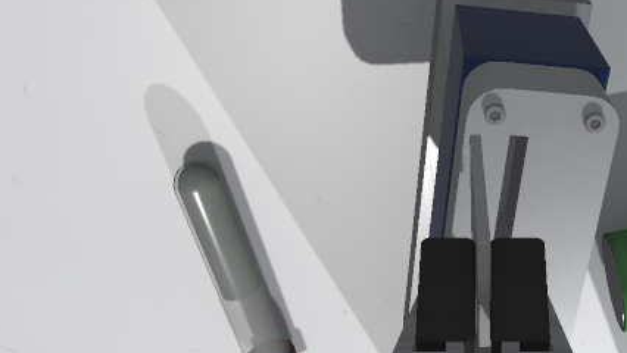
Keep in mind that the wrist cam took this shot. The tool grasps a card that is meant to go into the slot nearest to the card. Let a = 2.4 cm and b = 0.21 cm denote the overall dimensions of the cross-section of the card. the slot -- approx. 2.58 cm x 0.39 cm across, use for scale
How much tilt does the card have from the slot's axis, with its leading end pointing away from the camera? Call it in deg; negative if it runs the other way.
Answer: -6
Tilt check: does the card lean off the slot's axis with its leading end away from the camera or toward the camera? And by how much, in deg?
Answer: 6° toward
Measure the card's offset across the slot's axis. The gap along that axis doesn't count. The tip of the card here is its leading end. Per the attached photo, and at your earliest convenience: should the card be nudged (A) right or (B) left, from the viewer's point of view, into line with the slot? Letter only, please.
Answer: A
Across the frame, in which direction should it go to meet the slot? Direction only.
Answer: right
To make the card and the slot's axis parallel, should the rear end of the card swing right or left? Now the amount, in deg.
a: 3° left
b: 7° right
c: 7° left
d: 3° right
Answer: d
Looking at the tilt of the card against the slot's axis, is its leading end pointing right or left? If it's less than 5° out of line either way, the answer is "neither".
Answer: neither
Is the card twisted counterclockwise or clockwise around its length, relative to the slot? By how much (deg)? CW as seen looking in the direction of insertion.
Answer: 8° counterclockwise
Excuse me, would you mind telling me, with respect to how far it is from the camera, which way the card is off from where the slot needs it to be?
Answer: Too near the camera
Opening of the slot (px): (510, 190)
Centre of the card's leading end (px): (475, 184)
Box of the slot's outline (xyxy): [493, 135, 528, 242]
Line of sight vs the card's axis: 36°
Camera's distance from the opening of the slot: 16.9 cm
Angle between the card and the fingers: 15°
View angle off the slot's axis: 31°
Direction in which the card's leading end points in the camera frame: [-0.05, -0.56, 0.83]
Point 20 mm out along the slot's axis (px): (521, 242)
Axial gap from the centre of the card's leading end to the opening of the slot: 0.0069 m
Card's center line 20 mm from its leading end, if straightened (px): (483, 239)
